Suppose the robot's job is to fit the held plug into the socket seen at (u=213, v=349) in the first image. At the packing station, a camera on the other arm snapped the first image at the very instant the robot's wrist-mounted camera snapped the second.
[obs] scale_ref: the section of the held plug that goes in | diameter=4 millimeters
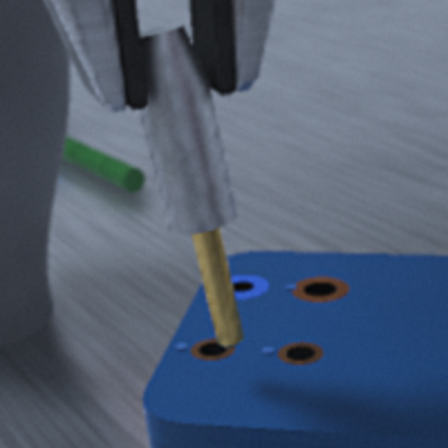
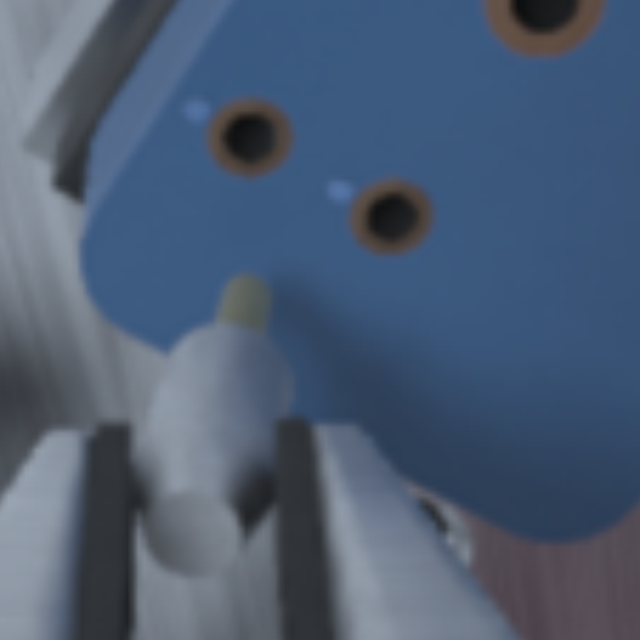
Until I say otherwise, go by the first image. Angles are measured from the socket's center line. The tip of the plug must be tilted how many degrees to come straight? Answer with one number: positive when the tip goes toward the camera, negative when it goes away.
-4°
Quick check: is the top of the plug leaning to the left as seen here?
Yes.
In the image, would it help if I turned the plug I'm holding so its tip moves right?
No
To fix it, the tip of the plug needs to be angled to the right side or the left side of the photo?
It needs to be angled to the left side.
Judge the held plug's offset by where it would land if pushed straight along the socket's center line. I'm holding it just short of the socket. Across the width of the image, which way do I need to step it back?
To the left.
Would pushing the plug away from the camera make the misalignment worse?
No
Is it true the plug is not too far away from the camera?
Yes
